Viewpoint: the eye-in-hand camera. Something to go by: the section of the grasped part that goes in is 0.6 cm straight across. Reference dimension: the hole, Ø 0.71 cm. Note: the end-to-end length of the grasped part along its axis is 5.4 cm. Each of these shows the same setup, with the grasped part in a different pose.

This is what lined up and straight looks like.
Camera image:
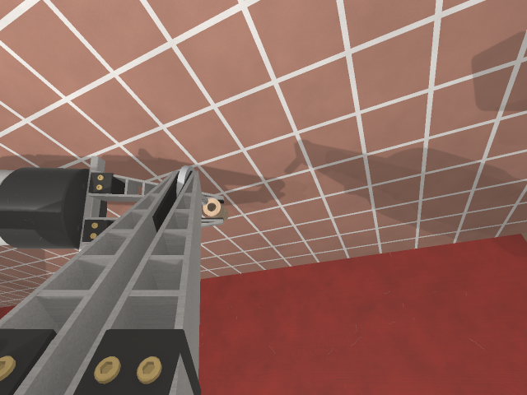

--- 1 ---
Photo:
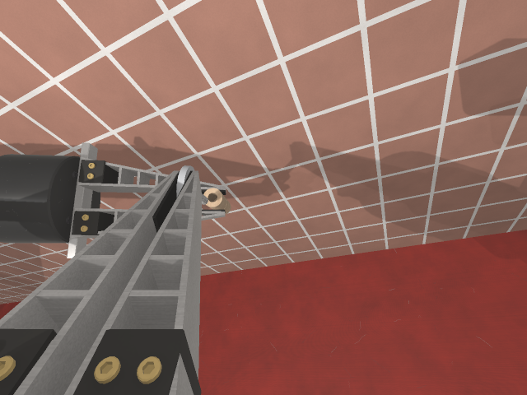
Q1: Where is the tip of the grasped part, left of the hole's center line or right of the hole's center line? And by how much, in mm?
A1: 4 mm left
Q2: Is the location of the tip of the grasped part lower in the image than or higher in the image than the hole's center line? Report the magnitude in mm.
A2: 4 mm lower
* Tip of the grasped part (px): x=204, y=200
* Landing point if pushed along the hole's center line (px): x=207, y=202
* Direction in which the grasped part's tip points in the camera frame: [0.01, 0.18, 0.98]

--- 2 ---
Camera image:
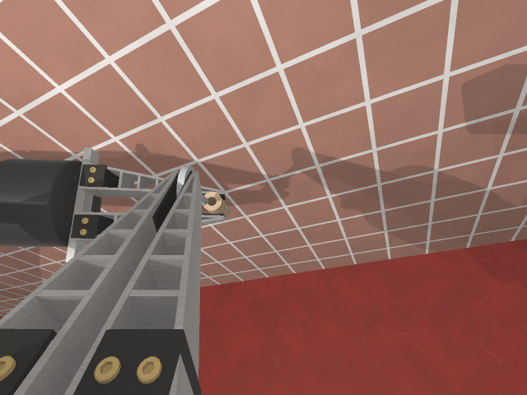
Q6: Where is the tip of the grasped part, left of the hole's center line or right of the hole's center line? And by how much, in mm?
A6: 3 mm left
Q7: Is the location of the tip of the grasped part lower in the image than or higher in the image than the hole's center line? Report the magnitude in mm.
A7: 3 mm lower
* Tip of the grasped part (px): x=204, y=201
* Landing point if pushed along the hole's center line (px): x=207, y=204
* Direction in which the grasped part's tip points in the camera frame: [0.01, 0.20, 0.98]

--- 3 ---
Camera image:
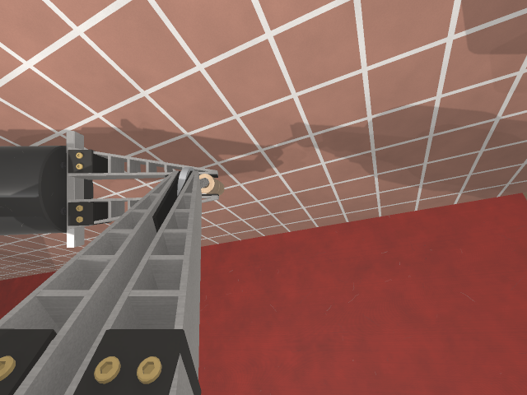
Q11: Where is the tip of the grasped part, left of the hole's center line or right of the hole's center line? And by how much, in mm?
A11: 2 mm right
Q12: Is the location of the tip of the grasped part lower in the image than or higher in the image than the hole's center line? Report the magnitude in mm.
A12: 0 mm
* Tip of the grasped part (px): x=205, y=181
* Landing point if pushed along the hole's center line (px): x=207, y=183
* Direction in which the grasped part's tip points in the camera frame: [0.02, -0.14, 0.99]
